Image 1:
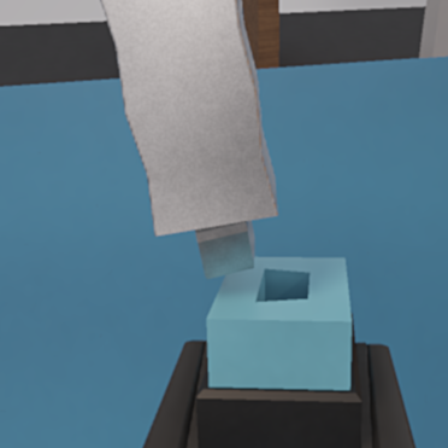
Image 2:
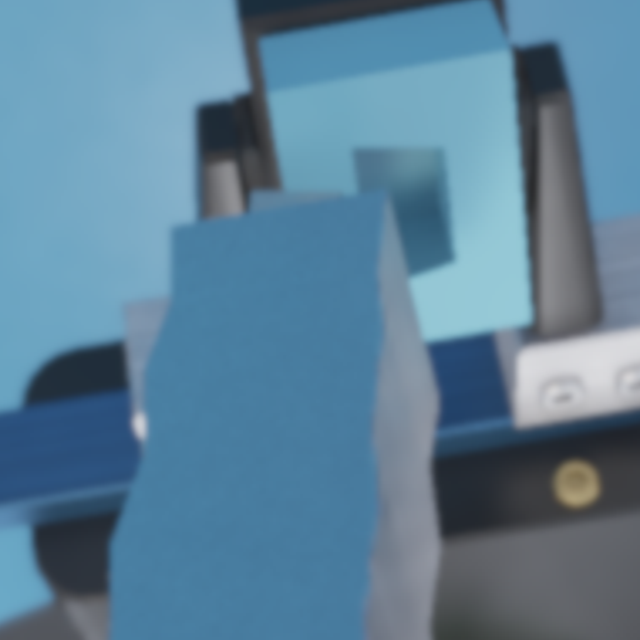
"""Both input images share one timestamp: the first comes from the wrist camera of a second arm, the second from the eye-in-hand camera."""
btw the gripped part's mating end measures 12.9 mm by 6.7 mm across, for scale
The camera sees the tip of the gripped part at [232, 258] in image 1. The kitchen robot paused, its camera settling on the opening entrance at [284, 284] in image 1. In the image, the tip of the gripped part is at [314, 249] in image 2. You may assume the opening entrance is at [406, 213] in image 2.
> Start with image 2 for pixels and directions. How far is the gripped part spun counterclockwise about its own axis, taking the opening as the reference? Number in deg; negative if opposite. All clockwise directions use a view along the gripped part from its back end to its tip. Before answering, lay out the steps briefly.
Across its tip, its midline runs from [274, 255] to [355, 242]
Matched to the opening, that would run from [274, 252] to [355, 245]
So it's rolled about 5° counterclockwise
=> 5
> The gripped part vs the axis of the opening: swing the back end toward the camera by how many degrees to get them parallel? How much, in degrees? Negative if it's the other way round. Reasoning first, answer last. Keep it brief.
Tip at [314, 249]
30 mm back along its center line: [292, 525]
If it were straight, that would be at [358, 492]
The difference has a component of 21.6 px away from the camera
At about 12.04 px/mm, that's 21.6 / 12.04 = 1.8 mm
Its back end leans asin(1.8 / 30) = 3° that way, so its tip points toward the camera
=> 3
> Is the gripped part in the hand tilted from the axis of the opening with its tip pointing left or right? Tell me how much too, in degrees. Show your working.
Tip at [314, 249]
30 mm back along its center line: [292, 525]
If it were straight, that would be at [358, 492]
The difference has a component of 72.9 px left
At about 15.55 px/mm, that's 72.9 / 15.55 = 4.7 mm
Its back end leans asin(4.7 / 30) = 9° that way, so its tip points right
=> right, 9°
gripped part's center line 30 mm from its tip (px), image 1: [189, 48]
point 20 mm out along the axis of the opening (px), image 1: [283, 148]
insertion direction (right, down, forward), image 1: [0.00, 0.97, 0.25]
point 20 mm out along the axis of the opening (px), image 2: [444, 357]
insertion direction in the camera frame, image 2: [-0.07, -0.61, 0.79]
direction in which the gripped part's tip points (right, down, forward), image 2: [0.07, -0.68, 0.73]
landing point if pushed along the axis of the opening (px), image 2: [310, 224]
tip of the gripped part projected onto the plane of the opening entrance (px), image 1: [233, 282]
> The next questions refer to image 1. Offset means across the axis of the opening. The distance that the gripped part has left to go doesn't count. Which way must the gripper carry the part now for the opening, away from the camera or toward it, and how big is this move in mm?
Toward the camera, 1.3 mm.
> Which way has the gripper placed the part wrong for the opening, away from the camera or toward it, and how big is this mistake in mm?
Away from the camera, 1.3 mm.
